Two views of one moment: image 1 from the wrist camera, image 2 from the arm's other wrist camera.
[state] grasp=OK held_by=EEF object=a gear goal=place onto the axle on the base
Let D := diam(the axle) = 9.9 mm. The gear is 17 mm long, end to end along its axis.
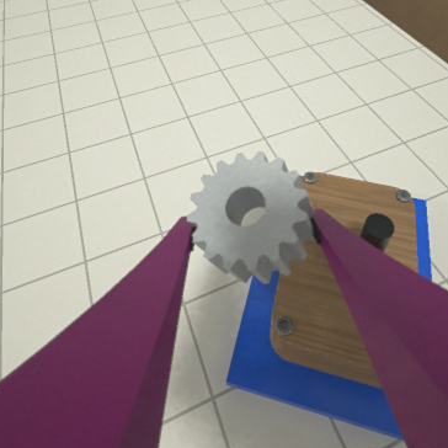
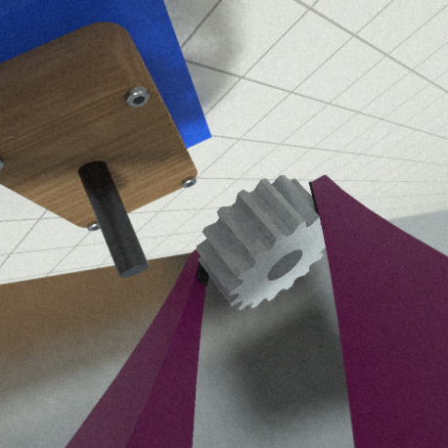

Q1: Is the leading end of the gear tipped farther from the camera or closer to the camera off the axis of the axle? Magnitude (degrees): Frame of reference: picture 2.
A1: 15 degrees farther
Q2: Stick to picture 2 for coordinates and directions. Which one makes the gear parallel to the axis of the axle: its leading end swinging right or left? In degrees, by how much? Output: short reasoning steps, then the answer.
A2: Leading end at (250, 224)
10 mm back along its center line: (270, 248)
If it were straight, that would be at (265, 254)
The difference has a component of 6.3 px right
At about 3.43 px/mm, that's 6.3 / 3.43 = 1.8 mm
Its back end leans asin(1.8 / 10) = 10° that way, so its leading end points left
Final answer: 10 degrees right
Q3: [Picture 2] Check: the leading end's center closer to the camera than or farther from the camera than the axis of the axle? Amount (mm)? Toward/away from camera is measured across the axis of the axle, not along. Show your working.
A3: Picture 2: leading end at (250, 224), axle at (134, 271)
Picture 1: leading end at (258, 225), axle at (379, 225)
Let g be the gap along the axis, d the offset away from picture 2's camera, and s the offset to the right in picture 2
s ≈ 38.1 mm
In picture 2 it looks -0.1 mm out along the axis: 0.97 g + 0.26 d - 0.03 s = -0.1
In picture 1 it looks -17.5 mm out along the axis: 0.57 g + 0.81 d - 0.18 s = -17.5
Solving: g = 5.7 mm, d = -17.1 mm
Final answer: 17.1 mm closer
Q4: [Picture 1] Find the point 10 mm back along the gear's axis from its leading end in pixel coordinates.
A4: (251, 214)
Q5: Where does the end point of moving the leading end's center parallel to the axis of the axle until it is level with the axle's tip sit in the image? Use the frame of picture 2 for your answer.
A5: (242, 206)
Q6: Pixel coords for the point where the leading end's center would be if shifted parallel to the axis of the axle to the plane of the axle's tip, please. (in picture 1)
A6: (258, 234)
